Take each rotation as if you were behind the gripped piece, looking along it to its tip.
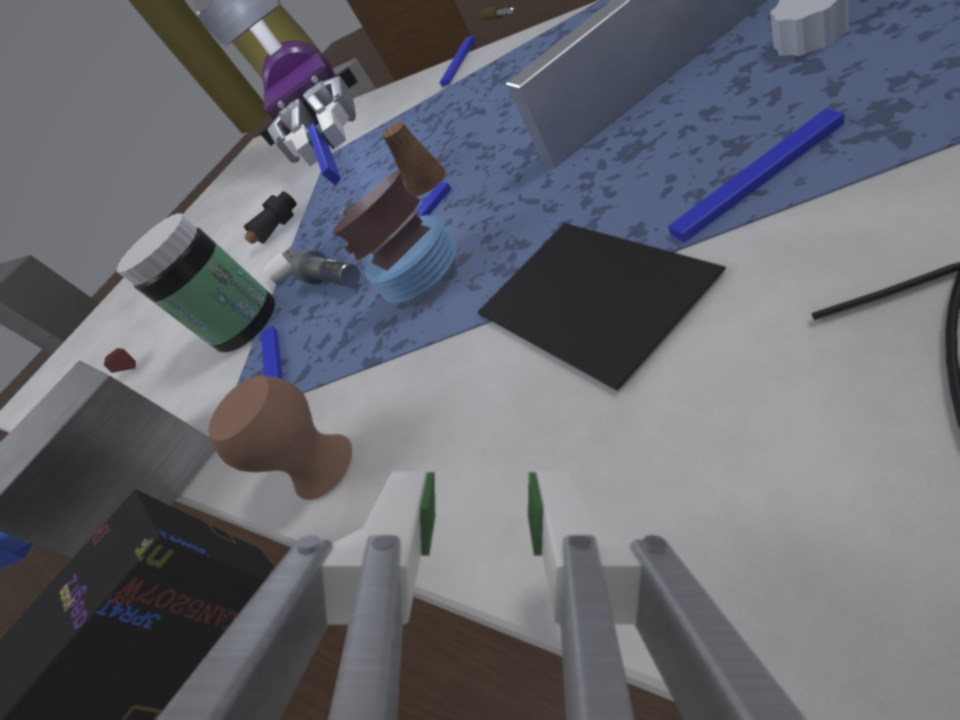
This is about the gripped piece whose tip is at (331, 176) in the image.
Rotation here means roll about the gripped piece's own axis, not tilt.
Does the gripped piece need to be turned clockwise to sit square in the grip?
No
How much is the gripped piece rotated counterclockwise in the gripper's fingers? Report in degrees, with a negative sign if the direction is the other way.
-13
